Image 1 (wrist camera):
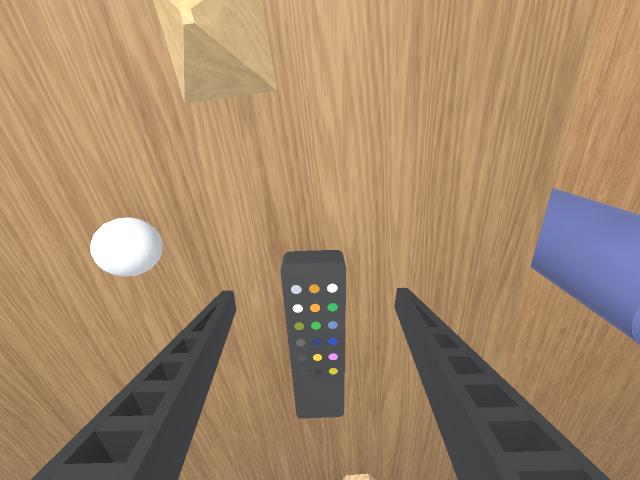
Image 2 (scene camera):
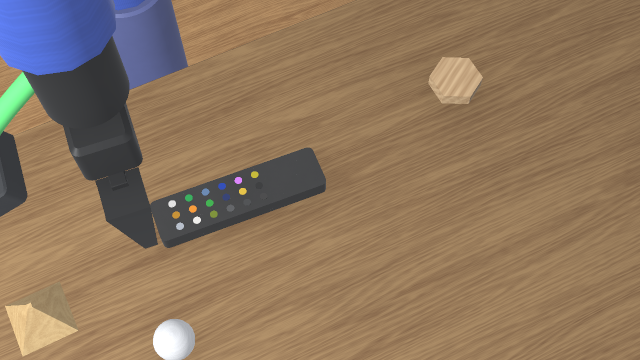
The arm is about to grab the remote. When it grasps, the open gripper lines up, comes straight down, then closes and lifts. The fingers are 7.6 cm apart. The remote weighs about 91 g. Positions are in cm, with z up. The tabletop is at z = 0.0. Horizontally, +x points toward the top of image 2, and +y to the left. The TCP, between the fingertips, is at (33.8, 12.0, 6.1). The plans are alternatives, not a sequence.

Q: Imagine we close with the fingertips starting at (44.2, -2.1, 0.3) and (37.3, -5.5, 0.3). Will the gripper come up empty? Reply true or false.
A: true

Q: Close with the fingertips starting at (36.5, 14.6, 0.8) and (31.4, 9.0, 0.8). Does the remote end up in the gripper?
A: No.

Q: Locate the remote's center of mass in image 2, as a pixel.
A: (239, 196)

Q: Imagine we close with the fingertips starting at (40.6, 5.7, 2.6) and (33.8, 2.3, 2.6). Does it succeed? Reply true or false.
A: false

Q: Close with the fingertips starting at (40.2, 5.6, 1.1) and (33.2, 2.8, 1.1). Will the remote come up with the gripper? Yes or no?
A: Yes

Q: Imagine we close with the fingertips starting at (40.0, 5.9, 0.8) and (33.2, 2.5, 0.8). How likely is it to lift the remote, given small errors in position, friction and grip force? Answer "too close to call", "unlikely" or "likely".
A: likely
